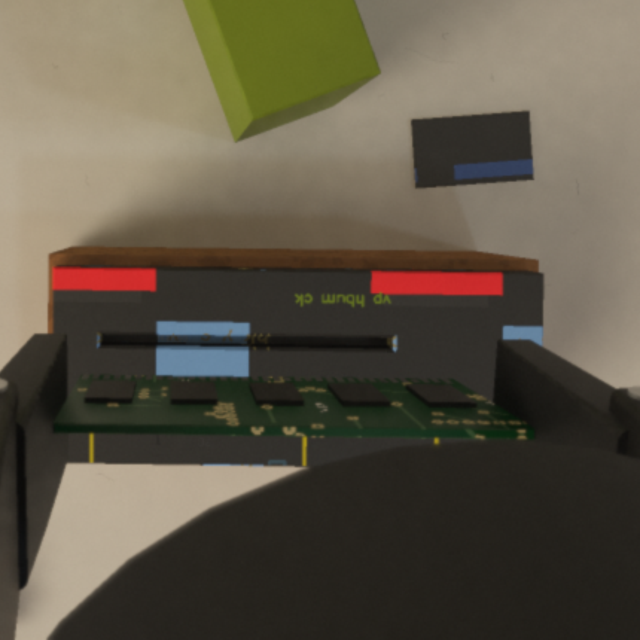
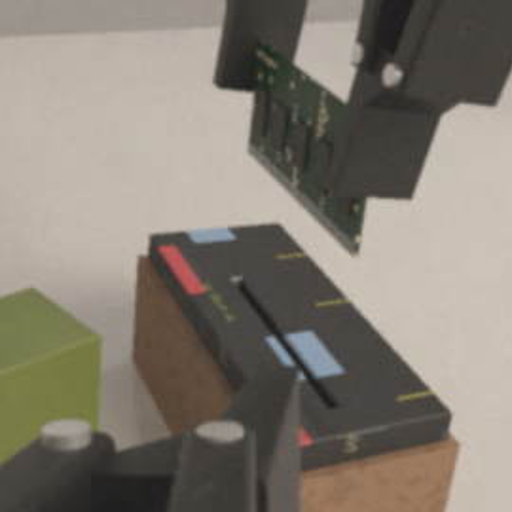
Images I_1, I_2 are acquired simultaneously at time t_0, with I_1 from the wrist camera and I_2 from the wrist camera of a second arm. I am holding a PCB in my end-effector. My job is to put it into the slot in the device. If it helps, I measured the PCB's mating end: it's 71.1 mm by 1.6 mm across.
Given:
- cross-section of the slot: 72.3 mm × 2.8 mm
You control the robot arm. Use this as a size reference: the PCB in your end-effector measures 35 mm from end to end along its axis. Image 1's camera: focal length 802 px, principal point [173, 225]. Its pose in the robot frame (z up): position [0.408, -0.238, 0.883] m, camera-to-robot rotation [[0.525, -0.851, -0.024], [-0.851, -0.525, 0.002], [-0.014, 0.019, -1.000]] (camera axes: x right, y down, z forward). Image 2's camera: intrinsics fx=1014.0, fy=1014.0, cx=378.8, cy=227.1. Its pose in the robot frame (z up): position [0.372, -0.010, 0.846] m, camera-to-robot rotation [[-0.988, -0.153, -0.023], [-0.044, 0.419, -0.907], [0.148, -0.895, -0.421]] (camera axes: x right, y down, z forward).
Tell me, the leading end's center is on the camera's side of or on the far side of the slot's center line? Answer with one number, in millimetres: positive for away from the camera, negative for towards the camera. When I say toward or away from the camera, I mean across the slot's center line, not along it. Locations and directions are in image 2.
1
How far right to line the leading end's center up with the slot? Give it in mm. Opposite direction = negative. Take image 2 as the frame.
0
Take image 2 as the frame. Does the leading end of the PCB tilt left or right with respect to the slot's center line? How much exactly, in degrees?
0°
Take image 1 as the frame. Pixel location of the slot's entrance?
[246, 341]
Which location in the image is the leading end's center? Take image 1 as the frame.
[267, 380]
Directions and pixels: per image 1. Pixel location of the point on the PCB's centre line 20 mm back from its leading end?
[280, 406]
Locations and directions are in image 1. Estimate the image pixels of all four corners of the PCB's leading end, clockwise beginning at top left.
[88, 374], [445, 378], [445, 386], [88, 382]
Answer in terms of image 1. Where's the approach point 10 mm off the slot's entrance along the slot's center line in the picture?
[249, 348]
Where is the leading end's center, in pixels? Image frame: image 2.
[297, 200]
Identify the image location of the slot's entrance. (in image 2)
[280, 336]
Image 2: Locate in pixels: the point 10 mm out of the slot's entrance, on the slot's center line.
[284, 307]
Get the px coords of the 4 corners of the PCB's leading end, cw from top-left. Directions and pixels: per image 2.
[249, 154], [254, 154], [355, 255], [350, 256]
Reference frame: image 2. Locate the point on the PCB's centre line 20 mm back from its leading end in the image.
[305, 133]
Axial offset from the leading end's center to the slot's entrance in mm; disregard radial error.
44 mm
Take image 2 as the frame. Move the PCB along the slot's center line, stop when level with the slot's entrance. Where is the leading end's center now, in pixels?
[280, 335]
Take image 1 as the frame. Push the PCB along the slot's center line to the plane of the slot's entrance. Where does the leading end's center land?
[248, 342]
